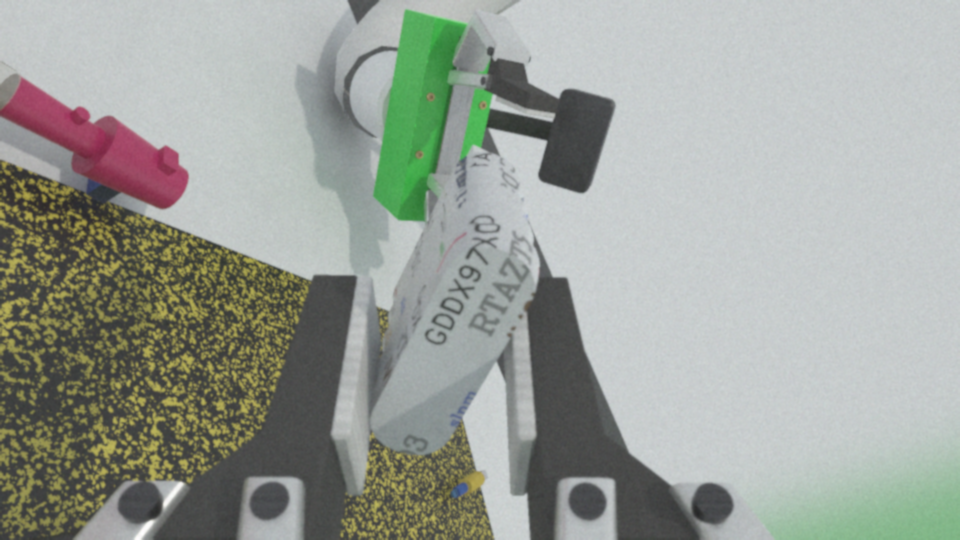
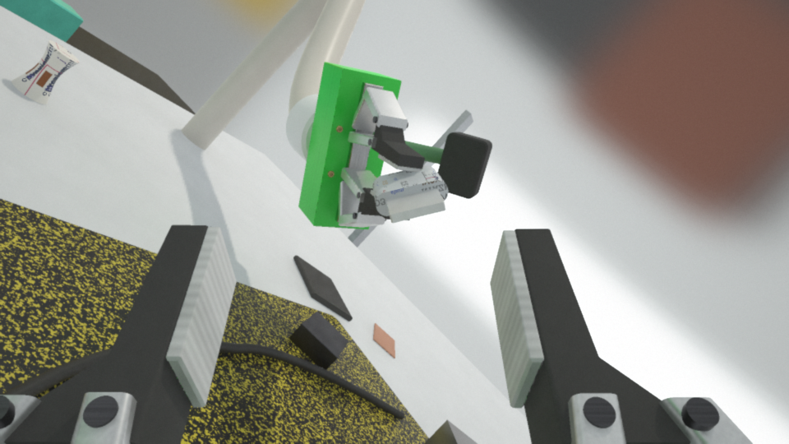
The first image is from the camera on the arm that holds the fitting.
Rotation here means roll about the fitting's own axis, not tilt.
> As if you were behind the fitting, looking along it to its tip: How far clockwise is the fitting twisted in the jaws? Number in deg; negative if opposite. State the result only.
25
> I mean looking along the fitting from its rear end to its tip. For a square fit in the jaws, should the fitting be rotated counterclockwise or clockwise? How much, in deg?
Counterclockwise, 25°
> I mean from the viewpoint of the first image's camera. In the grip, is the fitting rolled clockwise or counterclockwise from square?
Clockwise
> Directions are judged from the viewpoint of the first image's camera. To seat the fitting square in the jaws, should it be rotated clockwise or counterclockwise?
Counterclockwise
